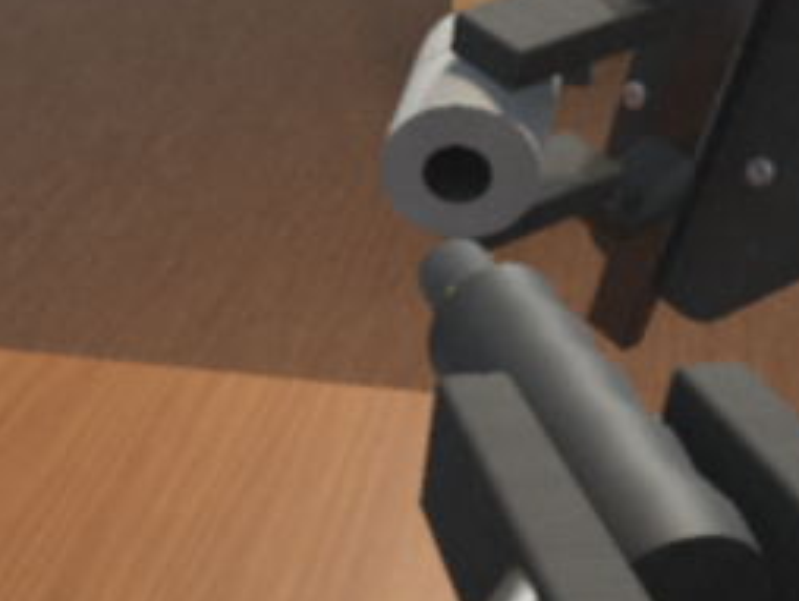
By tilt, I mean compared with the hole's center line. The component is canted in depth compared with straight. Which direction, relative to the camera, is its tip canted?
Away from the camera

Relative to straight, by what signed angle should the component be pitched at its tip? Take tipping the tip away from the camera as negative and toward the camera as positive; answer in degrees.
+18°

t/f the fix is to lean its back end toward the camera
false

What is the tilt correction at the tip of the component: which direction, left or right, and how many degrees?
Right, 22°

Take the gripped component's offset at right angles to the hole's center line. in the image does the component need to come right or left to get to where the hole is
left

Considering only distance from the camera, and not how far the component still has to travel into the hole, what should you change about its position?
Move it farther from the camera

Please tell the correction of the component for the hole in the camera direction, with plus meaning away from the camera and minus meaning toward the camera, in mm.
+6 mm

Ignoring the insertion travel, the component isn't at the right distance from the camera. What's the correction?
Move it farther from the camera.
